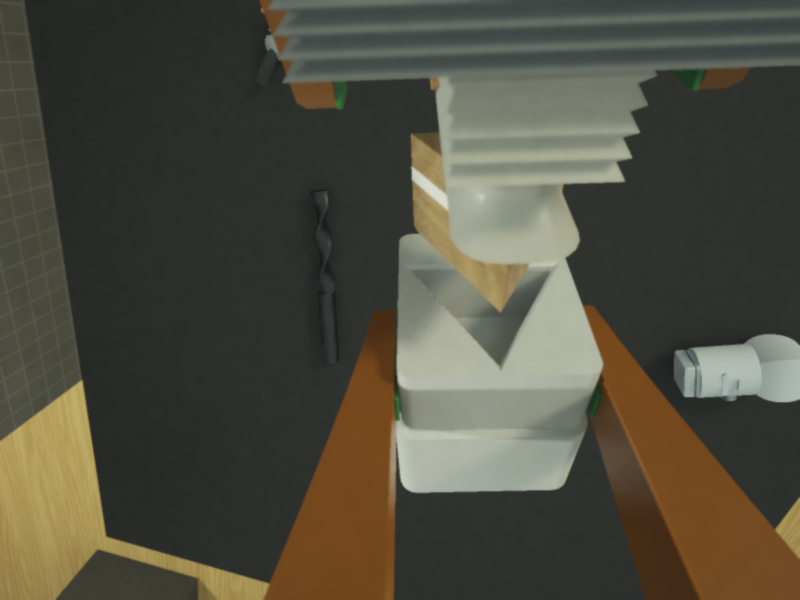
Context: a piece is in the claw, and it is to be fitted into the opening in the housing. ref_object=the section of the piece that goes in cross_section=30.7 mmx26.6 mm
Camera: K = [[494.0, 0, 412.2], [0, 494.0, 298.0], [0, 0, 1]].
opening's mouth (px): (487, 293)
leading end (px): (489, 253)
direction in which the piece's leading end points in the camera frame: [0.03, 0.72, 0.69]
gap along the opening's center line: 18 mm
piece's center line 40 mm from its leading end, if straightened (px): (510, 44)
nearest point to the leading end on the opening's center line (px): (493, 233)
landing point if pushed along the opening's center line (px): (483, 314)

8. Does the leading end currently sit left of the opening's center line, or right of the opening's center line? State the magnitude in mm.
left, 1 mm

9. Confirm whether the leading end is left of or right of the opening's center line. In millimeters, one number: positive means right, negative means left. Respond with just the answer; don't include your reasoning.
-1

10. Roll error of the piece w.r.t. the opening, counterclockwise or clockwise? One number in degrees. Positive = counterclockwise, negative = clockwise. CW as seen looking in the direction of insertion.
0

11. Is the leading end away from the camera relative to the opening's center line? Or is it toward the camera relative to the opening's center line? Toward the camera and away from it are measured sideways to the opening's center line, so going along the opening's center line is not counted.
toward

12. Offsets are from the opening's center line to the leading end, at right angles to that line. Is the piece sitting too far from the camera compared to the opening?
No
